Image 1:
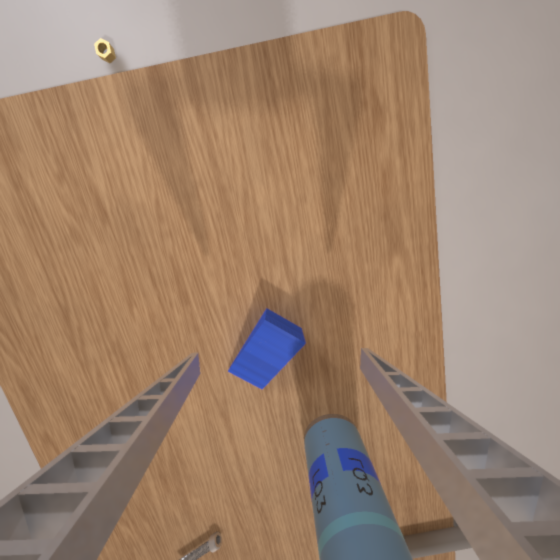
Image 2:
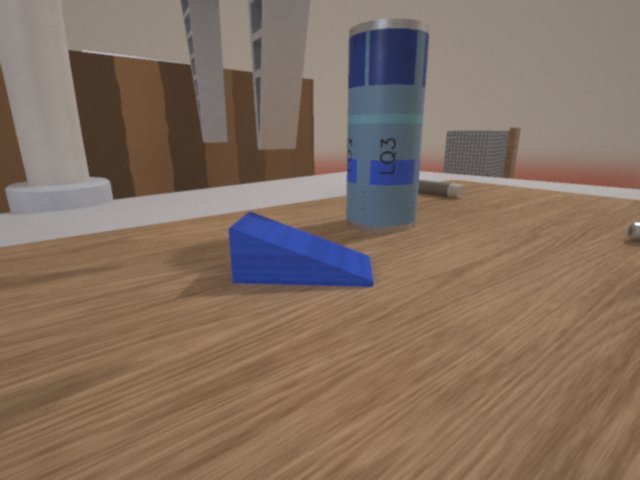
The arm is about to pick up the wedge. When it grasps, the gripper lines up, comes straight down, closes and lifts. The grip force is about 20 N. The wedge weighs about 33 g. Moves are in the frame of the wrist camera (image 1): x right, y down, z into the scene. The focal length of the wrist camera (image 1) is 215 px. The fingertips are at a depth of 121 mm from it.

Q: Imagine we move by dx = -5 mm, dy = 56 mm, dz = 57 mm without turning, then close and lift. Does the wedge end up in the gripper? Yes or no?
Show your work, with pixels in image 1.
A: Open fingertips: [218, 404] and [328, 401]
Their height above the table: 18 mm
Way in: clear.
Between the pads: nothing. They close 13 mm short of it.
Answer: No
